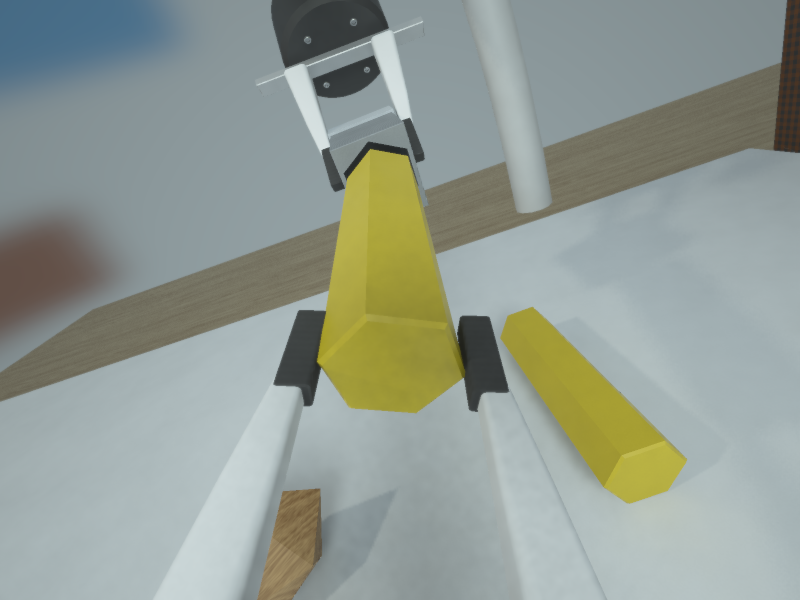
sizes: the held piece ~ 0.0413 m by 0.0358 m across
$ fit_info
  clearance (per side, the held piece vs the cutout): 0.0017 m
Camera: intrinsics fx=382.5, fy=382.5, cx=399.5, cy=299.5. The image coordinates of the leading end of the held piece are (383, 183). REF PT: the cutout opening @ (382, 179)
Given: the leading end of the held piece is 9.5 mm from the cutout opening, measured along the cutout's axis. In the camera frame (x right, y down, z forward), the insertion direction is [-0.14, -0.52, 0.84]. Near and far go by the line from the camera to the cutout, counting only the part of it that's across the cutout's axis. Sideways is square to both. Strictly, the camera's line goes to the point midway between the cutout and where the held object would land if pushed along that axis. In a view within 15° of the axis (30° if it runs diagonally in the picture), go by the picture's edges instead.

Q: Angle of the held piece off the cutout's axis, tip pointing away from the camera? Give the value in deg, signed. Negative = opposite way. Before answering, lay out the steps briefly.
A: If it were straight, the held piece would be seen about 16° from end-on
It's seen about 20° from end-on
Its back end leans 20 - 16 = 4° away from the camera, so its tip points towards the camera
Final answer: -4
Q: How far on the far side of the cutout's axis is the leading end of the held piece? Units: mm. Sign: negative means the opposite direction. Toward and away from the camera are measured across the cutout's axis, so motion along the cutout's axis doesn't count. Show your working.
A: Tip at (383, 183), cutout at (382, 179)
Gap along the axis ≈ 9.5 mm
Pushed straight in, it lands at (381, 179)
Its miss has a component of 0.1 px towards the camera
Scale that way ≈ 1.71 px/mm
Offset = 0.1 / 1.71 = 0.1 mm
Final answer: -0.1
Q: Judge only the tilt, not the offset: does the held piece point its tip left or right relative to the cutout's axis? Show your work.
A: Tip at (383, 183)
50 mm back along its center line: (385, 221)
If it were straight, that would be at (395, 212)
The difference has a component of 12.4 px left
At about 2.16 px/mm, that's 12.4 / 2.16 = 5.7 mm
Its back end leans asin(5.7 / 50) = 7° that way, so its tip points right
Final answer: right
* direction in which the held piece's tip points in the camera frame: [-0.05, -0.60, 0.80]
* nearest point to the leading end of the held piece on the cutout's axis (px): (383, 184)
